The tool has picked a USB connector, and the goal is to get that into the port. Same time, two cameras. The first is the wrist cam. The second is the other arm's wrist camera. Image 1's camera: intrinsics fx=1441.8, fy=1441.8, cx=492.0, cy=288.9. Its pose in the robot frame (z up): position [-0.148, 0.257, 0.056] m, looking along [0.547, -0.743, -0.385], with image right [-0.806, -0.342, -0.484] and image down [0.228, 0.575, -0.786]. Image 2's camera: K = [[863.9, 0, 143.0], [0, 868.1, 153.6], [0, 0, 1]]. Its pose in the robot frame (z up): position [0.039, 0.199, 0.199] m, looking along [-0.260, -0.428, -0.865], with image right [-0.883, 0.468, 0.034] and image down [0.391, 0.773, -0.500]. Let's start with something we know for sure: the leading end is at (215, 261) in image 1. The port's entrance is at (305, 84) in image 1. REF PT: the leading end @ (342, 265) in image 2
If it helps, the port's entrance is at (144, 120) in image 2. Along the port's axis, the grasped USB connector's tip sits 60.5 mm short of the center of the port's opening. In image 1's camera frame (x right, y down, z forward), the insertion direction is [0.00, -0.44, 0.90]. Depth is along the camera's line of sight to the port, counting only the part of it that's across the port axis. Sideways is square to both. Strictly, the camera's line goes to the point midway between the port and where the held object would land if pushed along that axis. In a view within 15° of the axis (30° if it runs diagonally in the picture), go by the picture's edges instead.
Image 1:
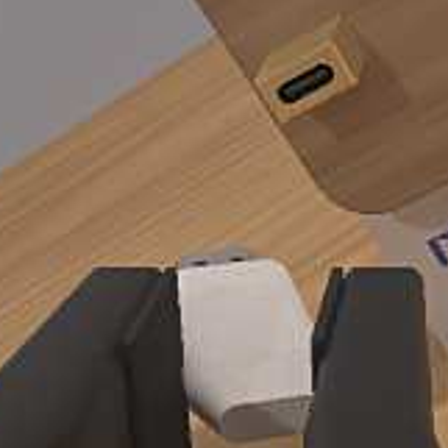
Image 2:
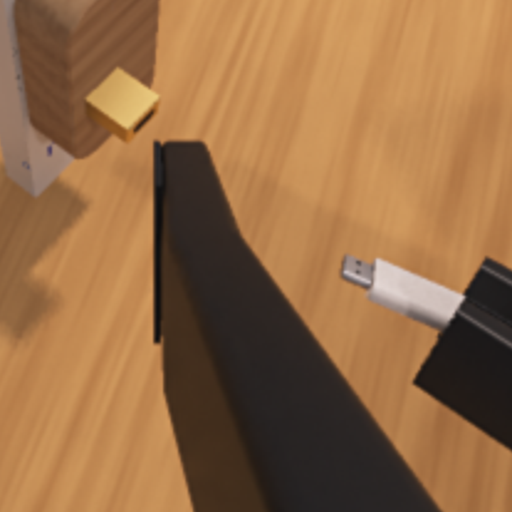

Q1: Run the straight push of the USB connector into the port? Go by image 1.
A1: No. Tilt the USB connector's back end 14.9 degrees left and 9.7 degrees farther from the camera, pivoting on its leading end. Roll it 28.9 degrees counterclockwise, as seen from its back end. Shift the USB connector 0.2 cm right. Then push it straight in.
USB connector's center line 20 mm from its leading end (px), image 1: (244, 340)
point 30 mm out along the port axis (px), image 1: (276, 160)
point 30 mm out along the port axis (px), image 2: (239, 188)
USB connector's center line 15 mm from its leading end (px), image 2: (403, 292)
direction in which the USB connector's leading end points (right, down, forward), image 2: [-0.92, -0.40, 0.07]
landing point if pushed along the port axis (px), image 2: (140, 121)
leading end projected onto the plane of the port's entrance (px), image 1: (289, 80)
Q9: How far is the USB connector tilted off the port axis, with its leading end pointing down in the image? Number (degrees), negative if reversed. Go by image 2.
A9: 12.0
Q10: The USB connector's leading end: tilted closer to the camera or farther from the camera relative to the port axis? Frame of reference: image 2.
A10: closer
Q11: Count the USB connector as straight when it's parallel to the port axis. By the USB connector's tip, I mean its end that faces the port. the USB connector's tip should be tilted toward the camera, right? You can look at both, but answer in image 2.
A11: no
